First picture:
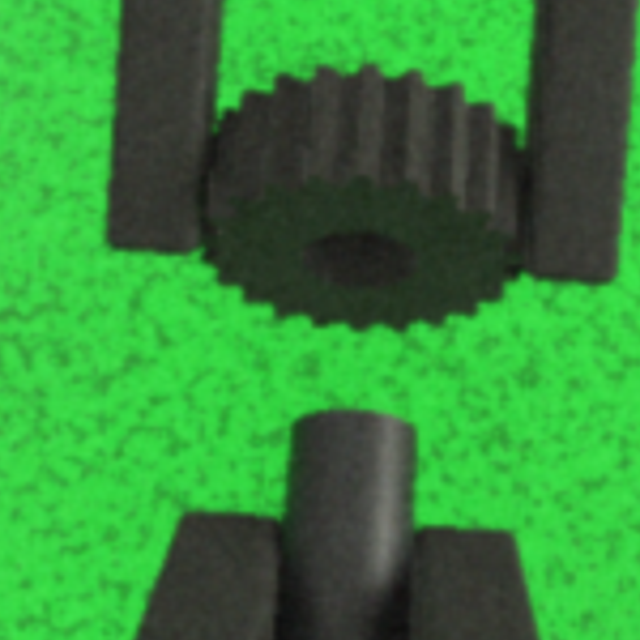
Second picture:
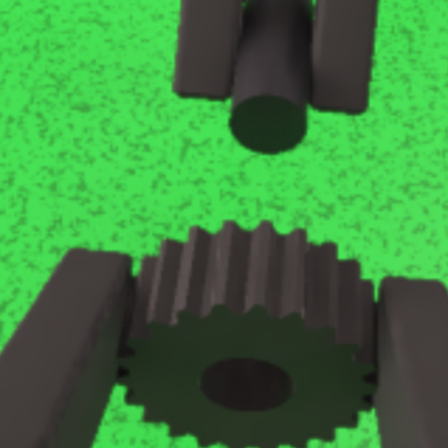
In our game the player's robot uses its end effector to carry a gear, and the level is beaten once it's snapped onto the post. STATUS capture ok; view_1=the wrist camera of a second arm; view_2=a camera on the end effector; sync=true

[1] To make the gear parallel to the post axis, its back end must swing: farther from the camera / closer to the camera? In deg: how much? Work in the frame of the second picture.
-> closer, 2°

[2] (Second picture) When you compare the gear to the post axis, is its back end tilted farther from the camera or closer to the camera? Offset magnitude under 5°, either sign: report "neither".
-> neither

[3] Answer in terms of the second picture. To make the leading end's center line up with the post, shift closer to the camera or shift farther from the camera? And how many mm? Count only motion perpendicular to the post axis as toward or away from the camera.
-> closer, 9 mm

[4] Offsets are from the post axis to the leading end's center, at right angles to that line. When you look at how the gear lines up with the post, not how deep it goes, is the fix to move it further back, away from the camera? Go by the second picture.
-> No

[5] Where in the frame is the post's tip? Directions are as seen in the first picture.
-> (354, 431)

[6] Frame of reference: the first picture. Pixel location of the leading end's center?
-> (360, 260)

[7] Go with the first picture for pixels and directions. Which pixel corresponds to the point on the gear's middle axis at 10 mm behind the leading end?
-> (367, 155)

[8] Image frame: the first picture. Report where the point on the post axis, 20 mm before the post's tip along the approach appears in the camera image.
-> (370, 182)

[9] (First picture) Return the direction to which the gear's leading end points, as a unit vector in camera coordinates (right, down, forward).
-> [-0.05, 0.86, -0.51]

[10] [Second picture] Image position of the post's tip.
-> (268, 125)

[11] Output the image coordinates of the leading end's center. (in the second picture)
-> (254, 301)

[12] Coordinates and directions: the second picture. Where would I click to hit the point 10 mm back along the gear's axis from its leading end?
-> (246, 384)

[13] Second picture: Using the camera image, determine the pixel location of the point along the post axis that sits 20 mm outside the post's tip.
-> (255, 259)

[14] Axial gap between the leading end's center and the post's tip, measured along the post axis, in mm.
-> 18 mm

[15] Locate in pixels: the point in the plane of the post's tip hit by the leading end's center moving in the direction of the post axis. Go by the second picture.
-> (265, 182)

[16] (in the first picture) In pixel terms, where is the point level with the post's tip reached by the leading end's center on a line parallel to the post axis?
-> (346, 474)
